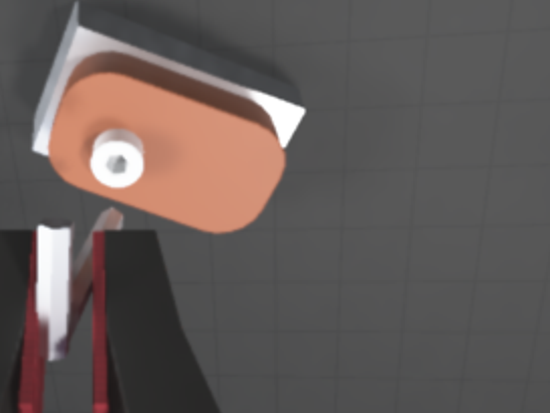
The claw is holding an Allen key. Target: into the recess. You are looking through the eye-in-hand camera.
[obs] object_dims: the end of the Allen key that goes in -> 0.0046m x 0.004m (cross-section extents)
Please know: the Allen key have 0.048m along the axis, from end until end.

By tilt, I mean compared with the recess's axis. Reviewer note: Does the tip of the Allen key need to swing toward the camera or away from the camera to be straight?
The tip needs to swing 12° toward the camera.
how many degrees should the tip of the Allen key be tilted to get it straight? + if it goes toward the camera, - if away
+12°
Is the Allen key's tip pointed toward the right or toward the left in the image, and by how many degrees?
Toward the right, 8°
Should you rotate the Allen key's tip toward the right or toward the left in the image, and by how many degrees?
Toward the left, 8°
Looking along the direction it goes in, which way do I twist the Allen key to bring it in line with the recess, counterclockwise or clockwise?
Twist it 19° clockwise.
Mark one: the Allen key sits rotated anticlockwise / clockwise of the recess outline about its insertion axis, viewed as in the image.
anticlockwise
